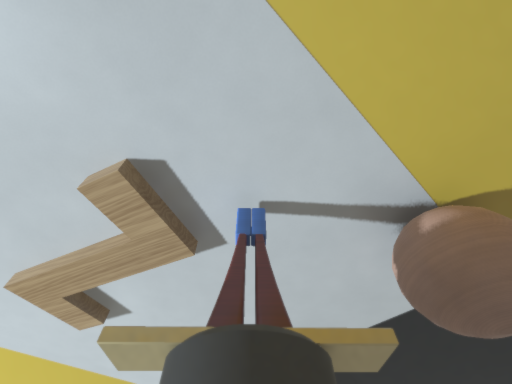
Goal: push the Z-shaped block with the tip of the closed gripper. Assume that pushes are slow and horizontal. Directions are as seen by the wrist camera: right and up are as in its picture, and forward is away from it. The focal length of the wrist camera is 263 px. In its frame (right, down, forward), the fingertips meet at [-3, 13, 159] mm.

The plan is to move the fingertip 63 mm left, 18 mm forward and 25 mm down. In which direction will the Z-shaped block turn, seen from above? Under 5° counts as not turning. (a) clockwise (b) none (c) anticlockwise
b
